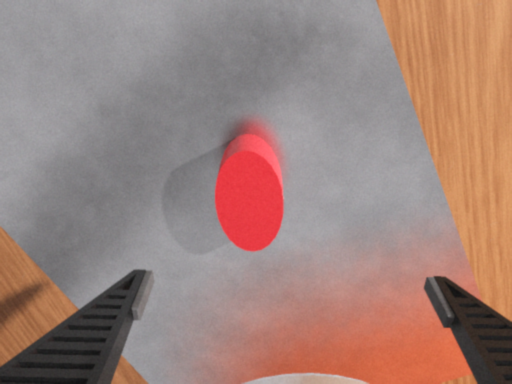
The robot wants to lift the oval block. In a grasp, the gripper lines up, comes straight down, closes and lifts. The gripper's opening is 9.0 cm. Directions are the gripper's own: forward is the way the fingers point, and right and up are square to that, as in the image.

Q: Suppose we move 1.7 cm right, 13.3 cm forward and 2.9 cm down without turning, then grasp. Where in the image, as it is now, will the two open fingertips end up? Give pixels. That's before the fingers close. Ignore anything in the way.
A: [233, 179] and [372, 182]

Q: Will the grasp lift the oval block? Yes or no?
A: No

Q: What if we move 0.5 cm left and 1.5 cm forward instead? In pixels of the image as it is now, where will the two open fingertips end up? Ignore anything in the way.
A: [148, 249] and [395, 255]

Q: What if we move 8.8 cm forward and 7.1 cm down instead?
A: [200, 274] and [350, 277]

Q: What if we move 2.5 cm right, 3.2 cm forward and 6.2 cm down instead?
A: [235, 337] and [427, 342]

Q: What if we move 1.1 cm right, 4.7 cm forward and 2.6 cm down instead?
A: [207, 254] and [402, 258]

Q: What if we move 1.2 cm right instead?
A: [188, 276] and [459, 282]

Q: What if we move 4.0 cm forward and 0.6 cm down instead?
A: [177, 226] and [389, 231]

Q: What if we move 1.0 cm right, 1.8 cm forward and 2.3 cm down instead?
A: [194, 293] and [422, 298]
